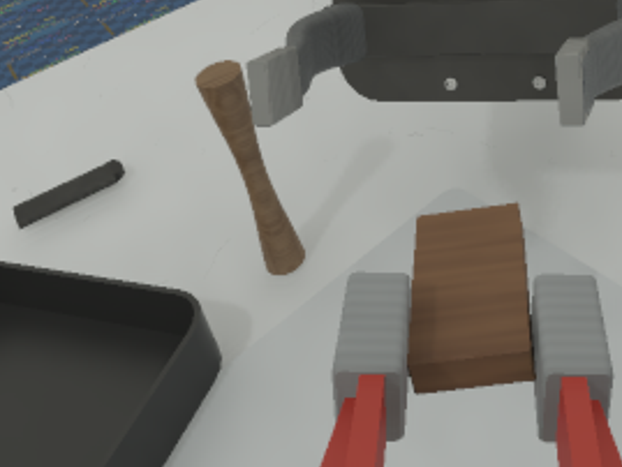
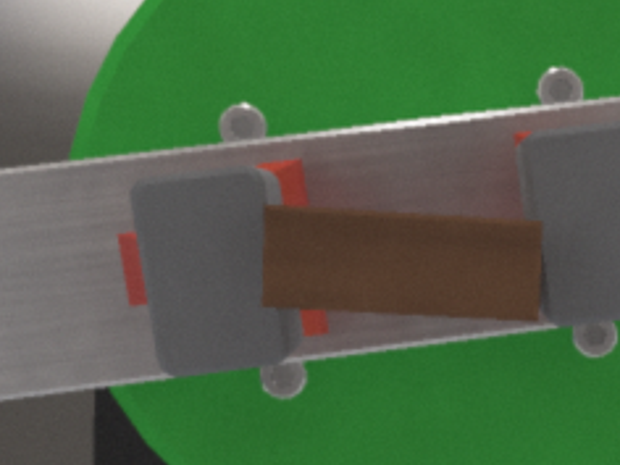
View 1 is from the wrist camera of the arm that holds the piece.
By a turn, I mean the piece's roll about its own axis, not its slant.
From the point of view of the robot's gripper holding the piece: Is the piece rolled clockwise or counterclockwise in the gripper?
counterclockwise
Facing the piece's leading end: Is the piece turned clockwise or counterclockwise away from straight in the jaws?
clockwise
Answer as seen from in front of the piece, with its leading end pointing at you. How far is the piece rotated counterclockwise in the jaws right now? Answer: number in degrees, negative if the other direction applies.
-10
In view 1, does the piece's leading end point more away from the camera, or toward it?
away
